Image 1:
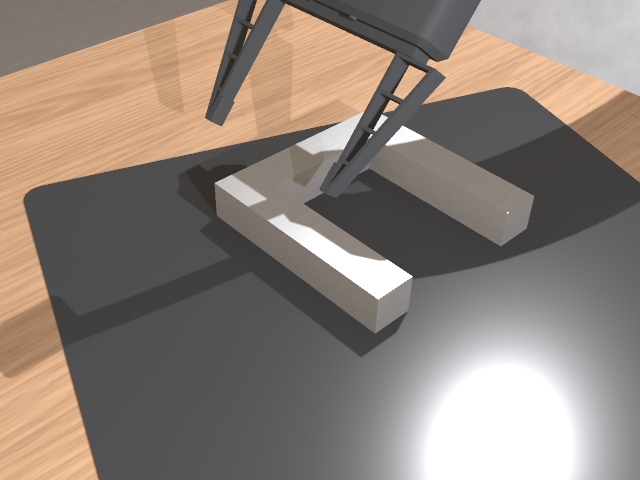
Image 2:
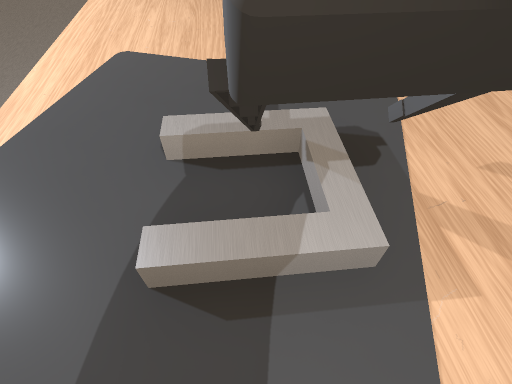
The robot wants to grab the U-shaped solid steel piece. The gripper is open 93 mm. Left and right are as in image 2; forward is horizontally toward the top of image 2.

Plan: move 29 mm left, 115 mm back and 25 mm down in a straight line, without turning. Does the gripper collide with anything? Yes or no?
Yes
